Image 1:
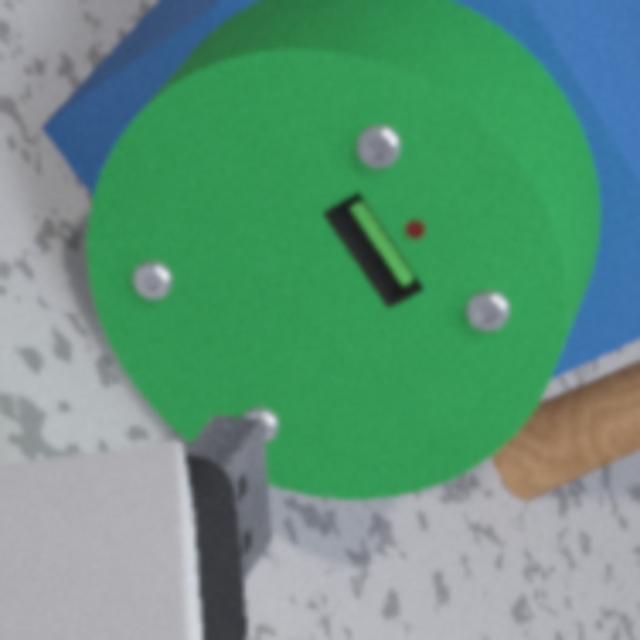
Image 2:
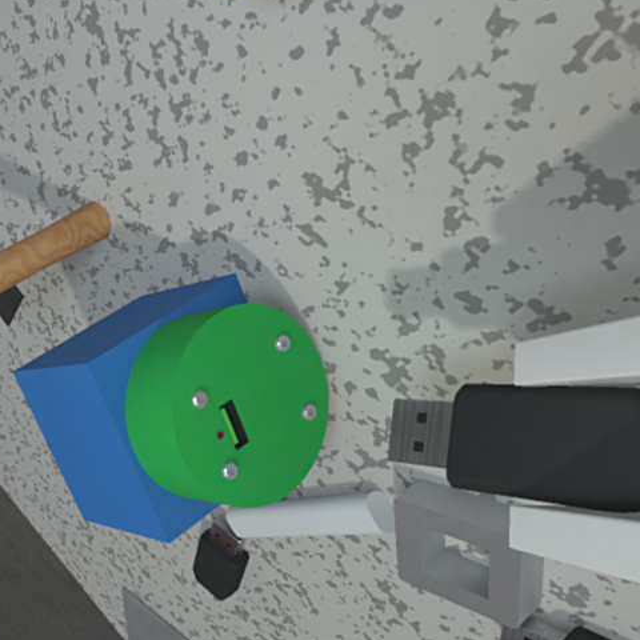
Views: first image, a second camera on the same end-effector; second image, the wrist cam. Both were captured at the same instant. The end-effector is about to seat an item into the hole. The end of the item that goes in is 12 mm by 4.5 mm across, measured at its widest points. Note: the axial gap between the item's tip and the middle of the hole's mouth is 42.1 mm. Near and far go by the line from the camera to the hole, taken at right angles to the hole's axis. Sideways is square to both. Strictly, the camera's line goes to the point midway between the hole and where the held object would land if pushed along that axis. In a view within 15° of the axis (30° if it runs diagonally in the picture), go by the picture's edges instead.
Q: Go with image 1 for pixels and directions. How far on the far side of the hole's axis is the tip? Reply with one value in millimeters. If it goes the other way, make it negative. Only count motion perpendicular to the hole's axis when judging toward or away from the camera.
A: -0.1
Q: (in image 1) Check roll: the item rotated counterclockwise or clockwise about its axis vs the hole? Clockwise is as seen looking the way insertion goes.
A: clockwise
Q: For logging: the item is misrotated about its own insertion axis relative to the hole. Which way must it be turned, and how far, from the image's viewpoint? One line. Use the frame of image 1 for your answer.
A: counterclockwise 31 degrees
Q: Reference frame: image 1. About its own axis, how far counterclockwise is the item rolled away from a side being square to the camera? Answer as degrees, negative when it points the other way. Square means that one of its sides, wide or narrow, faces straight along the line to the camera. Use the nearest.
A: 36
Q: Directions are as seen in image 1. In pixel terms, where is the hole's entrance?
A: (373, 251)
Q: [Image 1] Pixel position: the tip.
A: (243, 478)
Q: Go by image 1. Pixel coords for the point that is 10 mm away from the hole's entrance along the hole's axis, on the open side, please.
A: (346, 298)
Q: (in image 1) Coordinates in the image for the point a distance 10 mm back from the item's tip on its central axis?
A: (200, 537)
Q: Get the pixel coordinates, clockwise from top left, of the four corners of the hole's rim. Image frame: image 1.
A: (320, 212), (358, 190), (426, 289), (387, 309)
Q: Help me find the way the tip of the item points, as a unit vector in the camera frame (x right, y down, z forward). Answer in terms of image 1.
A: [0.41, -0.57, 0.71]
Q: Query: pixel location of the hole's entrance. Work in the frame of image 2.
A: (234, 424)
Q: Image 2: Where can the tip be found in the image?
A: (397, 429)
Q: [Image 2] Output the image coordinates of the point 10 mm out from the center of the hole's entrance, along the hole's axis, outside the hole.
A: (265, 425)
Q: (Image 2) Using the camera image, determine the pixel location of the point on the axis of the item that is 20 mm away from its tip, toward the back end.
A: (516, 440)
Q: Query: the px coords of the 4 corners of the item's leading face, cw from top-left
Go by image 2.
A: (393, 397), (408, 398), (401, 461), (386, 461)
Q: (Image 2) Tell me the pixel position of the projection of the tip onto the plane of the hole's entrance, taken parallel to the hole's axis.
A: (233, 425)
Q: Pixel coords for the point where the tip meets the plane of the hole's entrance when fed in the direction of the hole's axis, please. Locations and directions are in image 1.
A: (374, 250)
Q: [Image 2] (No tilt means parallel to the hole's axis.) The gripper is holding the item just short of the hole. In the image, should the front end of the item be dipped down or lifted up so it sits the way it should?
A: down
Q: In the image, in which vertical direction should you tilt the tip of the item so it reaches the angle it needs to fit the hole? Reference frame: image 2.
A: Down
